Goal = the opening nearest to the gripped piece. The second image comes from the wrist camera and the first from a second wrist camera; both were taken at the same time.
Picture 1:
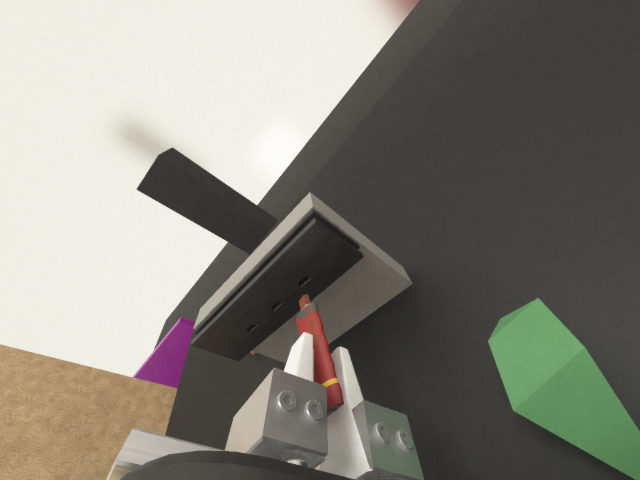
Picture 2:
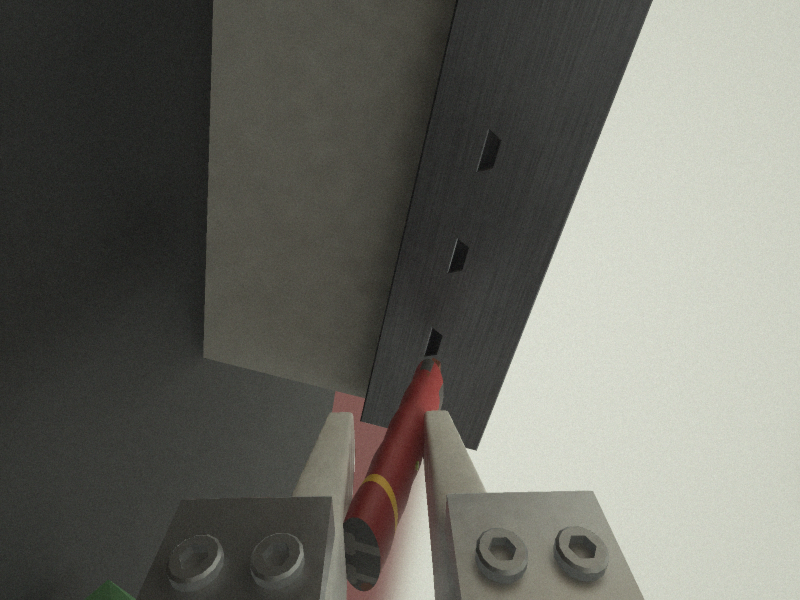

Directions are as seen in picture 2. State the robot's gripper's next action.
Swing the gripped piece's tail end 10° right, pivoting on its leading end. Turn it 12° clockwise, as seen from its tail end. Shift the gripped piece 1.3 mm left. Then slide it straight in.
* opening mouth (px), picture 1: x=304, y=281
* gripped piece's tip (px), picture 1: x=302, y=298
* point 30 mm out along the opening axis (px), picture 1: x=308, y=332
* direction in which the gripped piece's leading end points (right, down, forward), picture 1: [-0.24, -0.64, 0.73]
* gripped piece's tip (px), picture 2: x=436, y=370
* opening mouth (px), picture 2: x=433, y=343
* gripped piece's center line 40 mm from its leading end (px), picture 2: x=376, y=514
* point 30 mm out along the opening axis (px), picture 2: x=424, y=427
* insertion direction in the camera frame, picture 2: [0.12, -0.44, 0.89]
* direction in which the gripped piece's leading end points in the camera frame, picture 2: [0.29, -0.40, 0.87]
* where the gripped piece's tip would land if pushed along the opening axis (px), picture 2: x=438, y=342
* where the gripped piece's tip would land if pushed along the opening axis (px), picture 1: x=301, y=280
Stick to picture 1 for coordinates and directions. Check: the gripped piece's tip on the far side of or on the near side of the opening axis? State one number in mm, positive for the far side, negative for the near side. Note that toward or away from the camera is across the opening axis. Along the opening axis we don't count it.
-0.4
